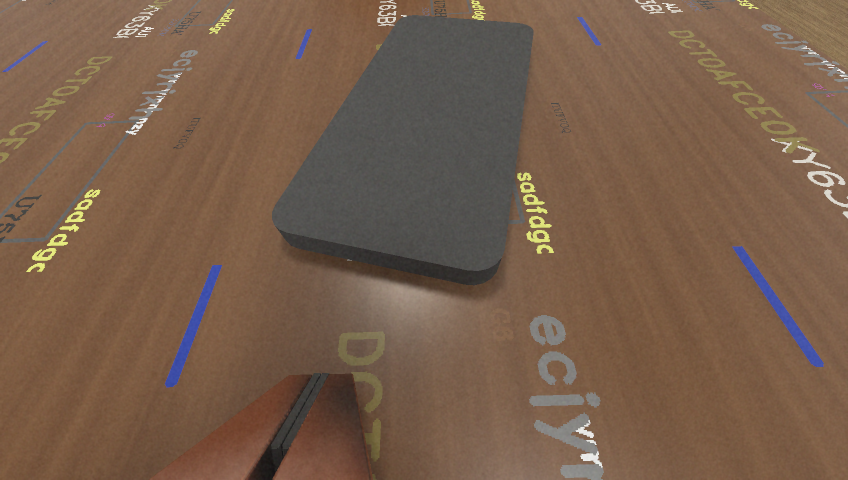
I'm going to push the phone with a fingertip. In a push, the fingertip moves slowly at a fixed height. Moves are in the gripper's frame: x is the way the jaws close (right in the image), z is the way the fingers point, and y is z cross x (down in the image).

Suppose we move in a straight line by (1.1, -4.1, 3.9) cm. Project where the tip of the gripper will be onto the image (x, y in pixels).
(381, 215)

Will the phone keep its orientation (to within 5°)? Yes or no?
Yes

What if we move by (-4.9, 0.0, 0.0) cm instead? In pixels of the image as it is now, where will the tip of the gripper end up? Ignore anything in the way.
(132, 401)
